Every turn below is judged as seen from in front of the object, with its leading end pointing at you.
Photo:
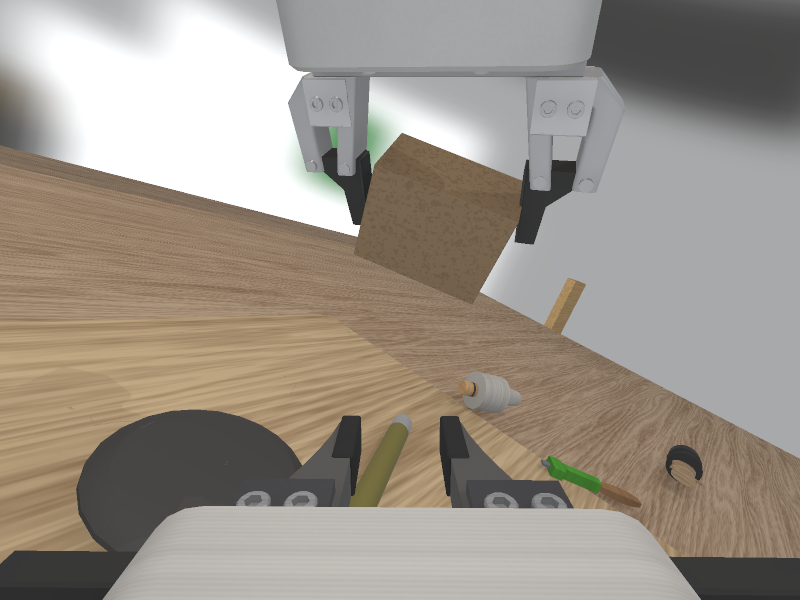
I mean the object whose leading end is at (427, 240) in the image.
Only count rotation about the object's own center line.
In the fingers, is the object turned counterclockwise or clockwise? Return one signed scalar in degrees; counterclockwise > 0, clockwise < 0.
-19
